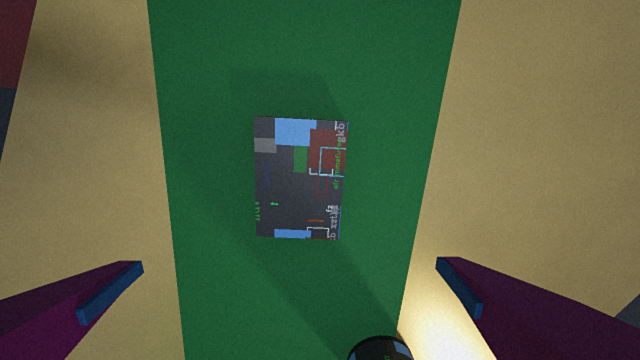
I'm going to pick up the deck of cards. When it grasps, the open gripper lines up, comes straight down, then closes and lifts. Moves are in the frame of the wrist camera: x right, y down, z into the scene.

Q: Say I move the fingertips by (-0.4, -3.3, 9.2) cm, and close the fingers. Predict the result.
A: It's held firmly, and lifts cleanly.
